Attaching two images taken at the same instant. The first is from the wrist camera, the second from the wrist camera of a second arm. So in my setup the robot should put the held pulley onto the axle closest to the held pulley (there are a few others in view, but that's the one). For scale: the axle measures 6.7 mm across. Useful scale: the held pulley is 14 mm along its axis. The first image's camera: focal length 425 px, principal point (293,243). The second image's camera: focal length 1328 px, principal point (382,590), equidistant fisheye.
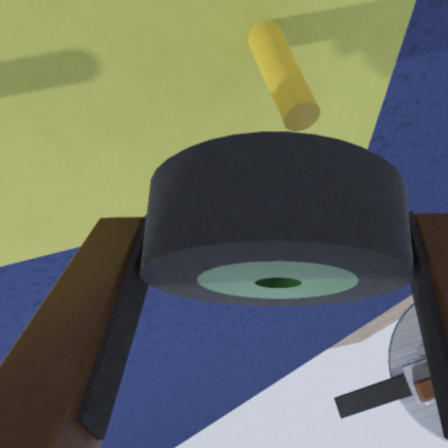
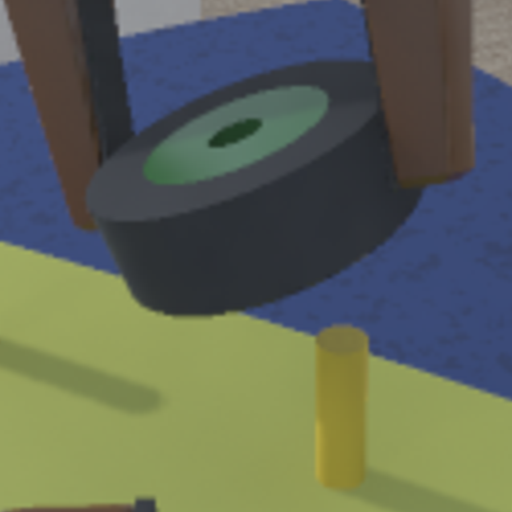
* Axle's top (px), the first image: (302,117)
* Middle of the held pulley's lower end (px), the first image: (279,197)
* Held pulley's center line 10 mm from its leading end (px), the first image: (278,259)
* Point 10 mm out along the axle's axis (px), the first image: (322,162)
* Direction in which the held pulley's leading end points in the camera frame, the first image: [0.00, -0.95, 0.32]
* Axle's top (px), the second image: (342,339)
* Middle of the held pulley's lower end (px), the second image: (276,229)
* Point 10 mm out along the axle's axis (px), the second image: (343,269)
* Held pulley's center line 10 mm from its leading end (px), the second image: (246,159)
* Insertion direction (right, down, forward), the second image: [-0.03, 0.73, 0.68]
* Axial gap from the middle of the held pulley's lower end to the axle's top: 13.7 mm
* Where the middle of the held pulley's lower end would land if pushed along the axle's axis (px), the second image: (278,325)
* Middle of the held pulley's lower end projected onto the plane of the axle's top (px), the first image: (253,132)

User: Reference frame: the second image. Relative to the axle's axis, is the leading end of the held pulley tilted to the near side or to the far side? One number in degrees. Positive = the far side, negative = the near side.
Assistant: -2

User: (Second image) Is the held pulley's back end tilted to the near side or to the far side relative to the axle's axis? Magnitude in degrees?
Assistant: Far side, 2°

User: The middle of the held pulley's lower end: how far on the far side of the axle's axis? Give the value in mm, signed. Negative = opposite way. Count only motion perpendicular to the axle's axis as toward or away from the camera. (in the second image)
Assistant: 3.4

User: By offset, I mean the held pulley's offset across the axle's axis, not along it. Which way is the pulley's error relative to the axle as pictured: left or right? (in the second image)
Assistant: Left

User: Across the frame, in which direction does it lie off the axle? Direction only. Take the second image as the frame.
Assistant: left

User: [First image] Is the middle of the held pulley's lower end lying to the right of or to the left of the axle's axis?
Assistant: Left

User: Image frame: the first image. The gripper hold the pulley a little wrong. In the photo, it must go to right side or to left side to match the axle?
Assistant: Right side
